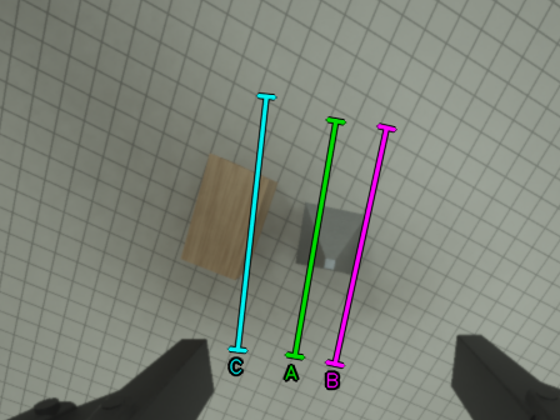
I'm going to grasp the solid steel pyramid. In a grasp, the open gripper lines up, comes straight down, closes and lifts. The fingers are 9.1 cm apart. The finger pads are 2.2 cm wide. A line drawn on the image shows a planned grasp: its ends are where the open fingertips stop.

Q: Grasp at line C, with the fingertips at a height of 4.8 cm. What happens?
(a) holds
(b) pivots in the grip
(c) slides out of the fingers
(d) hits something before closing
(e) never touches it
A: e
